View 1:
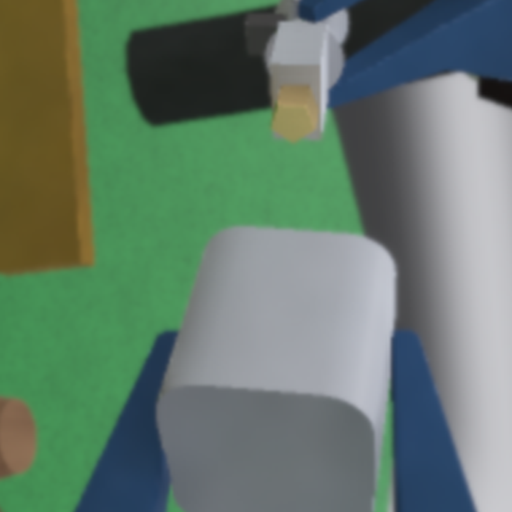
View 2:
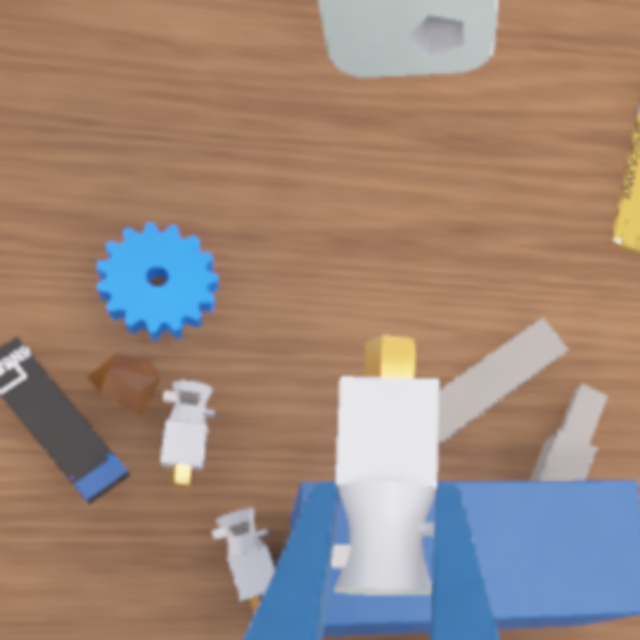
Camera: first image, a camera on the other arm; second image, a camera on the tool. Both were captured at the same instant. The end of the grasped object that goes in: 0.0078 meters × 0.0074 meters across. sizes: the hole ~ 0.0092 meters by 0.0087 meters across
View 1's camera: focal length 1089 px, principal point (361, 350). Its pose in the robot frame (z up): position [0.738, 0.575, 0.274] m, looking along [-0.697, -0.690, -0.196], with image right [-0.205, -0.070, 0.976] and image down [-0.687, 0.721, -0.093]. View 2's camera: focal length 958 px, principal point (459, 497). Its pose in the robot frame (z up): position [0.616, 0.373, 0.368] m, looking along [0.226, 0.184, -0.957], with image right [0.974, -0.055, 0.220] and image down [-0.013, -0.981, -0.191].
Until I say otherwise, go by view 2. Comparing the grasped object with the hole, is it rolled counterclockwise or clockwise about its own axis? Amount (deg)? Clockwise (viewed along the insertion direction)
0 degrees
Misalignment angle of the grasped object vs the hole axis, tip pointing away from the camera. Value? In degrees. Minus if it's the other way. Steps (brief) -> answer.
Tip at (392, 343)
30 mm back along its center line: (386, 538)
If it were straight, that would be at (402, 536)
The difference has a component of 2.3 px farther from the camera
At about 1.3 px/mm, that's 2.3 / 1.3 = 1.8 mm
Its rear end leans asin(1.8 / 30) = 3° that way, so its tip points closer to the camera
Answer: -3
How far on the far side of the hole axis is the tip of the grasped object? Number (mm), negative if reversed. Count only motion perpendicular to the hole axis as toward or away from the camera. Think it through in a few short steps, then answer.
View 2: tip at (392, 343), hole at (438, 35)
View 1: tip at (292, 122), hole at (281, 280)
Let g be the gap along the axis, d the offset away from view 2's camera, and s the offset to the right in view 2
s ≈ -9.9 mm
In view 2 it looks 41.8 mm out along the axis: 0.78 g + 0.62 d + 0.02 s = 41.8
In view 1 it looks -4.2 mm across the axis (right is positive): -0.98 d - 0.22 s = -4.2
Solving: g = 48.7 mm, d = 6.5 mm
Answer: +6.5
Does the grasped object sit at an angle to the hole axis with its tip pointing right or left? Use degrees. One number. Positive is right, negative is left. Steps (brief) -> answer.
Tip at (392, 343)
30 mm back along its center line: (386, 538)
If it were straight, that would be at (402, 536)
The difference has a component of 17.1 px left
At about 6.83 px/mm, that's 17.1 / 6.83 = 2.5 mm
Its rear end leans asin(2.5 / 30) = 5° that way, so its tip points right
Answer: +5
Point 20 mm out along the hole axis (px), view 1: (304, 184)
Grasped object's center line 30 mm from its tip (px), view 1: (307, 40)
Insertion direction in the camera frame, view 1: [-0.11, 0.72, -0.68]
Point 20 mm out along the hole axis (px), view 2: (446, 148)
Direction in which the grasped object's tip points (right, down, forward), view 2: [0.02, -0.99, 0.16]
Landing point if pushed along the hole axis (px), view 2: (378, 65)
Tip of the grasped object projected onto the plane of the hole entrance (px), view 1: (238, 329)
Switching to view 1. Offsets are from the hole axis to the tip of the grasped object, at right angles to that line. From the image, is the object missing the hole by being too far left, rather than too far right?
Yes
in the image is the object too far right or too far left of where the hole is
too far left
